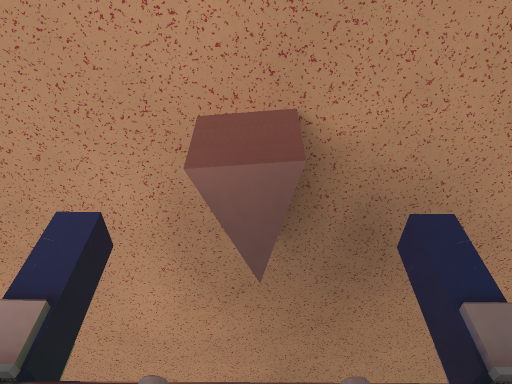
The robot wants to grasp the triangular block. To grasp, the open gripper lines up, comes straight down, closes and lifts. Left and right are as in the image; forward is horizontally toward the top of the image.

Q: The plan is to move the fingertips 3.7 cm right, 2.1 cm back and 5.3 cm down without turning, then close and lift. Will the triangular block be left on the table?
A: Yes.

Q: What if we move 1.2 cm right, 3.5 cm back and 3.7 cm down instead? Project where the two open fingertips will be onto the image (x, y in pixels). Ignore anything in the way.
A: (181, 222) and (382, 223)

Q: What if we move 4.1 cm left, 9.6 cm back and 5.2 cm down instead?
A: (110, 275) and (263, 276)

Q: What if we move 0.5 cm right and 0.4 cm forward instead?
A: (120, 217) and (420, 219)
